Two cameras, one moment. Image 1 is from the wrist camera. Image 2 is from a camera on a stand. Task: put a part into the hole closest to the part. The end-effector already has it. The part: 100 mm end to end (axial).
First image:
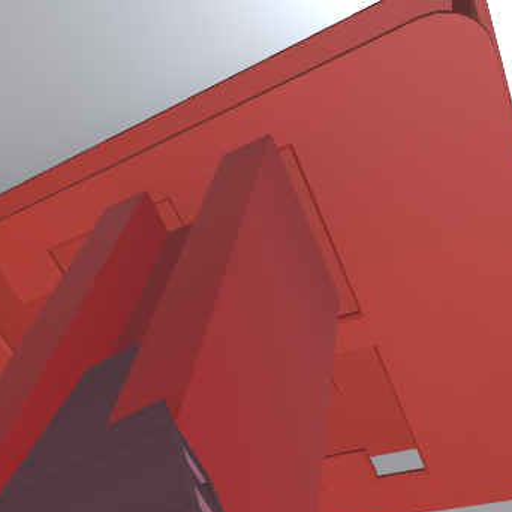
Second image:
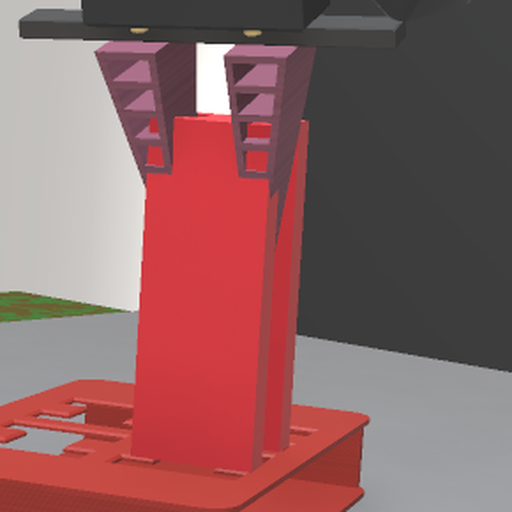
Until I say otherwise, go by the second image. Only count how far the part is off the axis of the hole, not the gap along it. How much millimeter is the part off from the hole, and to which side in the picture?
5.7 mm to the right
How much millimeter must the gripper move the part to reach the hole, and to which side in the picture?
5.7 mm to the left
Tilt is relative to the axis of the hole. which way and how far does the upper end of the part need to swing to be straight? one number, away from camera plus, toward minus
+2°
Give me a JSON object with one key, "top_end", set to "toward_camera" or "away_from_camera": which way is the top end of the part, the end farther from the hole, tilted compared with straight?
{"top_end": "toward_camera"}
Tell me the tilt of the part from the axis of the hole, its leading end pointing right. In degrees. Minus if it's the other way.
1
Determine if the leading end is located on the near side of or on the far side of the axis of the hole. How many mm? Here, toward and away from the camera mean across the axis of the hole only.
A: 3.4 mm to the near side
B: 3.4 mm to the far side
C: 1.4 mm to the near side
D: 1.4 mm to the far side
C
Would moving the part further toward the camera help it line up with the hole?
No
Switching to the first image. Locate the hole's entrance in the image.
(239, 268)
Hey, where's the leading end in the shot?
(223, 253)
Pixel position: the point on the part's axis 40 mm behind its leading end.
(185, 362)
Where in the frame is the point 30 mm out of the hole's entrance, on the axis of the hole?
(209, 347)
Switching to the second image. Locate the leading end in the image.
(211, 450)
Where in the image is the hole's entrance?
(192, 458)
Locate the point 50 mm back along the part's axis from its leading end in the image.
(221, 286)
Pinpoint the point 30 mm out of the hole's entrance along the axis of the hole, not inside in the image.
(199, 359)
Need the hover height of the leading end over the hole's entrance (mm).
3.1 mm
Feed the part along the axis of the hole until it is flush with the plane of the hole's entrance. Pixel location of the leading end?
(211, 460)
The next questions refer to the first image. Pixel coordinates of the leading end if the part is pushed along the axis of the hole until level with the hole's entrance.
(226, 245)
